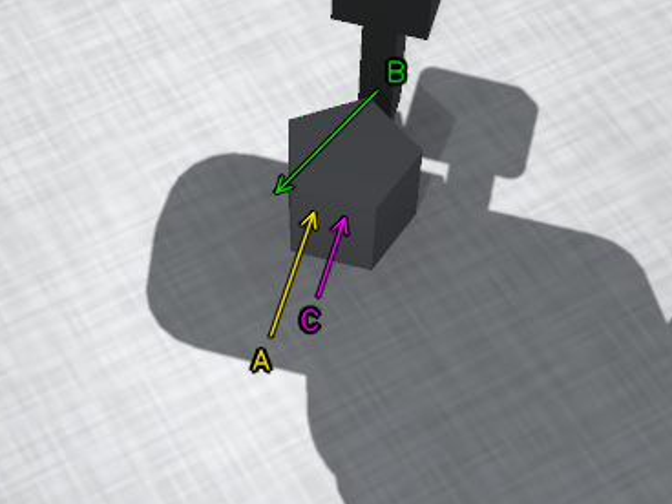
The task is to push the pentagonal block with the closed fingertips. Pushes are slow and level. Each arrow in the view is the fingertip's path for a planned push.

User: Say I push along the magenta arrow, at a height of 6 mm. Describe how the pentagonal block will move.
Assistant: It slides along with almost no turn.
